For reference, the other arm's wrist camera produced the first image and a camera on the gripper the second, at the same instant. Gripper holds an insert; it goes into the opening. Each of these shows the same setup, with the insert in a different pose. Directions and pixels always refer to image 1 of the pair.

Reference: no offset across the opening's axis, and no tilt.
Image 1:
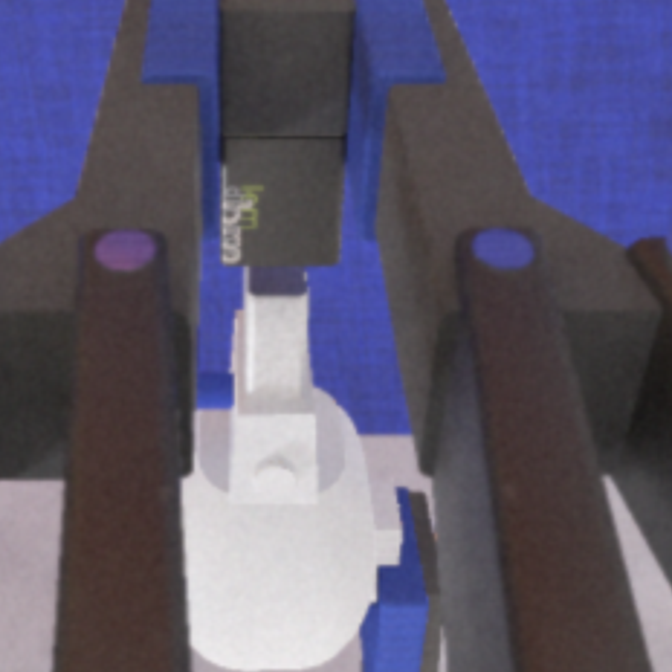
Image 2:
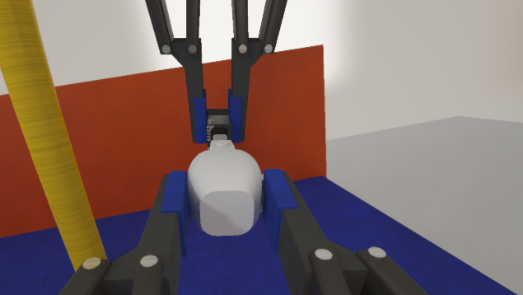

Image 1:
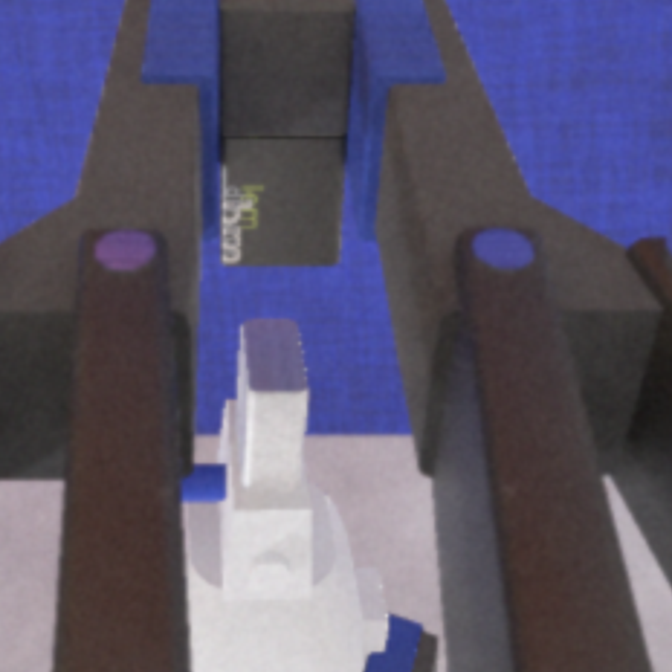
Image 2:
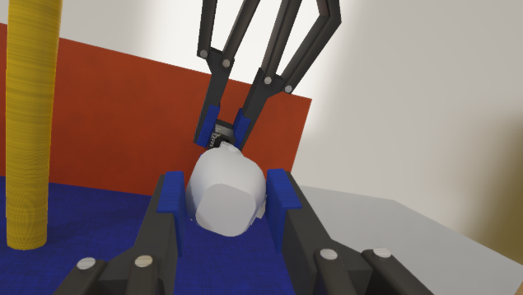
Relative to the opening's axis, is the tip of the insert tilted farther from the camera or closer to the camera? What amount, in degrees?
Farther, 2.7 deg

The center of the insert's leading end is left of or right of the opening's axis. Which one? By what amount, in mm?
Right, 0.1 mm

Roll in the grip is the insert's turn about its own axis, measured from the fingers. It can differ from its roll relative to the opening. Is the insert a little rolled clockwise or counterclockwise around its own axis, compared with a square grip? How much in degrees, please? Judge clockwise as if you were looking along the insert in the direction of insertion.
Clockwise, 23.8 deg

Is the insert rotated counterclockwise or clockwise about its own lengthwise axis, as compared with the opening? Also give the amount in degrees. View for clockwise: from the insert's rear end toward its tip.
Clockwise, 2.8 deg
